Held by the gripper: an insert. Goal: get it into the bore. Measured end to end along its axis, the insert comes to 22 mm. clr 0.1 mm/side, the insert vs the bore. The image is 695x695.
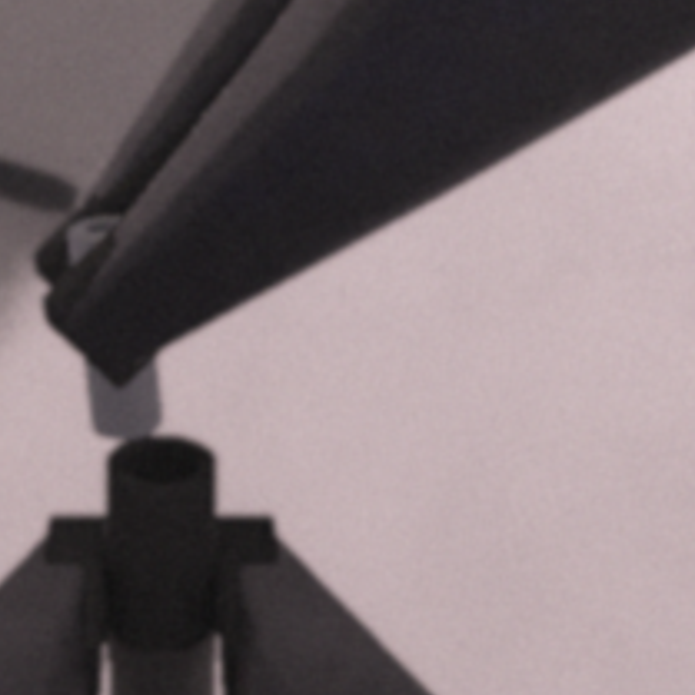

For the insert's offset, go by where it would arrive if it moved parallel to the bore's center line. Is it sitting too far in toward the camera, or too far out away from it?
Too far out away from it
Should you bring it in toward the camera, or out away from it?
In toward the camera
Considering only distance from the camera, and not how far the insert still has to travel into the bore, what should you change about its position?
Move it closer to the camera
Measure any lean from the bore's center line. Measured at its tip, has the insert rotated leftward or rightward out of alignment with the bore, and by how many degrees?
Rightward, 5.6°
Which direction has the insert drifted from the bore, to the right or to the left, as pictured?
It has drifted to the left.
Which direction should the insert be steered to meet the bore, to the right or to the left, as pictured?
It should be steered to the right.
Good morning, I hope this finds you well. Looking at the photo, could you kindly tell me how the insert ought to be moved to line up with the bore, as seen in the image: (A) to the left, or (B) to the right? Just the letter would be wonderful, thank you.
B
